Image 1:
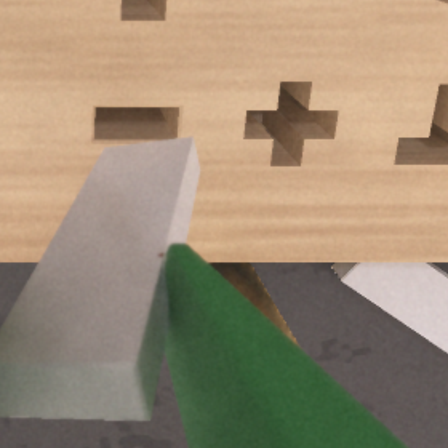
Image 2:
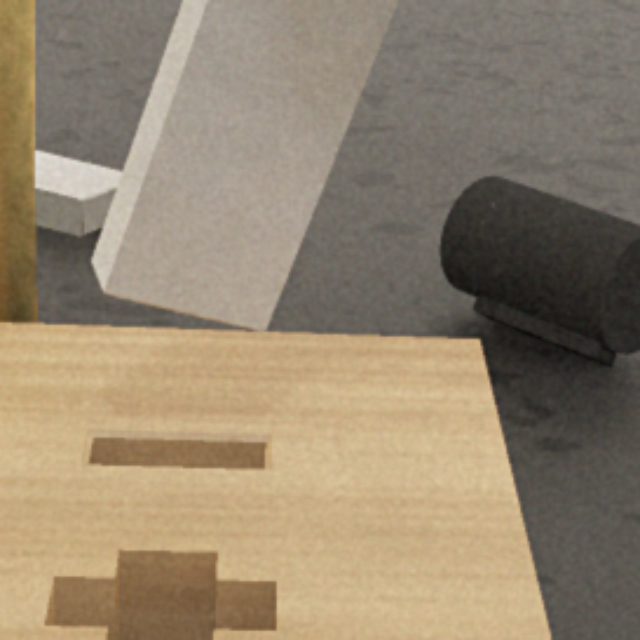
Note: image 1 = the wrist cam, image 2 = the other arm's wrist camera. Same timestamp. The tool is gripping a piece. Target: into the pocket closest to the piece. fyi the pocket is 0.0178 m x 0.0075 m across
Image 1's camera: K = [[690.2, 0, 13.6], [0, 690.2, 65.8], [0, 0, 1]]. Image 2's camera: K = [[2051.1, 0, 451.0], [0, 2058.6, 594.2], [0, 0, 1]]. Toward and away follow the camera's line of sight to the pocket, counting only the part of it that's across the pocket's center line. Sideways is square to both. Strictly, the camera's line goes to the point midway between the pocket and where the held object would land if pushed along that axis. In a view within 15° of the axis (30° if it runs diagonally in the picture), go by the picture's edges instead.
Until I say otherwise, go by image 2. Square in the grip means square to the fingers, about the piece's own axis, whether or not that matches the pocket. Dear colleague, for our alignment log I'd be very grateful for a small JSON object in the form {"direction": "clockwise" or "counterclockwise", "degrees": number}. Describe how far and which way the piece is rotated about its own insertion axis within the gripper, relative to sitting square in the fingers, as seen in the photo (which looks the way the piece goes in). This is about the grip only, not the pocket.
{"direction": "counterclockwise", "degrees": 15}
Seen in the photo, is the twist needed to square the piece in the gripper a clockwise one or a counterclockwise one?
It's a clockwise twist.
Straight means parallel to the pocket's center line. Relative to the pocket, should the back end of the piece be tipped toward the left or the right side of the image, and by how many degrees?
Toward the left side, 19 degrees
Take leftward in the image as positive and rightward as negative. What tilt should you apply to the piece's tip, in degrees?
-19°
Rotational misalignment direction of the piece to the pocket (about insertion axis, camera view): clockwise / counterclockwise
counterclockwise
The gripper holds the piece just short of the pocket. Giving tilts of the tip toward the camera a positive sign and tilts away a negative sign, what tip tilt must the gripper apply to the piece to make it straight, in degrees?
+3°
